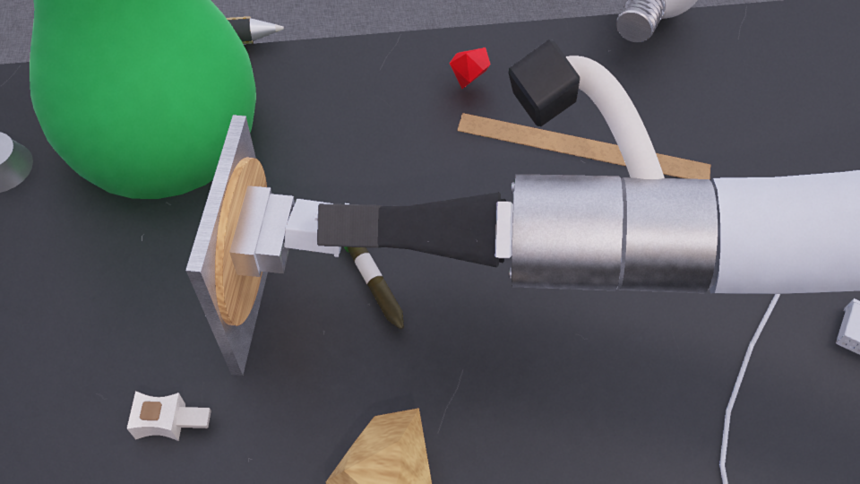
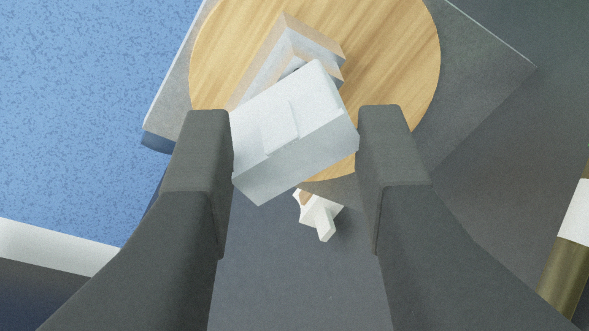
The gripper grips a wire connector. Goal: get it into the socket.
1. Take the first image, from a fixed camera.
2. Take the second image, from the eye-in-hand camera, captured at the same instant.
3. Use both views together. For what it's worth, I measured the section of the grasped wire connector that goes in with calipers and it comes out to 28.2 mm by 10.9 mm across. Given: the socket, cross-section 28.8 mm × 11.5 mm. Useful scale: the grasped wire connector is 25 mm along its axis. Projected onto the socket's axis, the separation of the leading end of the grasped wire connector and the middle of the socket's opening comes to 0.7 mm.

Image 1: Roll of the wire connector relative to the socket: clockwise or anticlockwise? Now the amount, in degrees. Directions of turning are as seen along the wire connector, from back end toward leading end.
Clockwise, 26°
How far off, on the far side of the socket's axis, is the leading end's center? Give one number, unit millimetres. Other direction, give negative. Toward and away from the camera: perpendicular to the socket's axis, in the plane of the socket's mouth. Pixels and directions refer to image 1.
-1.3
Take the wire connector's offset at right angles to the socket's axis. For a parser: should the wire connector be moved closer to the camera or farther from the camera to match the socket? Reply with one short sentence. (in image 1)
It should be moved farther from the camera.
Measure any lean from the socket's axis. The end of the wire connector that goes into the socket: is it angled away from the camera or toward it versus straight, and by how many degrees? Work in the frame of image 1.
Toward the camera, 3°
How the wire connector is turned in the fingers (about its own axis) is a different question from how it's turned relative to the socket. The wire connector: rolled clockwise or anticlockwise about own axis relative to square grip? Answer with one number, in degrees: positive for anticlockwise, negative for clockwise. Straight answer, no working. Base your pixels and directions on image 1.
30
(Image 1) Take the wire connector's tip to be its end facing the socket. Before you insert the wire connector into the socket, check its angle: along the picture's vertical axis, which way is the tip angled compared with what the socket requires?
Up
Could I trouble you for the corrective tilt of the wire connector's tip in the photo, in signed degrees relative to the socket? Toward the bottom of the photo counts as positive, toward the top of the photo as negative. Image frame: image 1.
+2°
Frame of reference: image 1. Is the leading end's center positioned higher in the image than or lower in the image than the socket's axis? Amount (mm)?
Higher, 5.8 mm
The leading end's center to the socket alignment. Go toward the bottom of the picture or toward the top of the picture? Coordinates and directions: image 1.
Down
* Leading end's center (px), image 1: [290, 222]
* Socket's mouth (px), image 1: [288, 234]
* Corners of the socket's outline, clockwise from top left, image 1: [293, 202], [295, 216], [284, 267], [281, 254]
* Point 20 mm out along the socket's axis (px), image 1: [330, 238]
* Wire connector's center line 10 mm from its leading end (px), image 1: [312, 225]
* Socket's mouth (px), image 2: [286, 116]
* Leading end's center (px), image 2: [281, 100]
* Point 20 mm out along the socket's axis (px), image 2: [295, 163]
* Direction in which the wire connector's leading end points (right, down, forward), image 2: [-0.17, -0.66, 0.73]
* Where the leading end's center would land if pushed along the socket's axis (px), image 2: [281, 98]
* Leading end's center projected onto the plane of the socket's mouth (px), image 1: [289, 222]
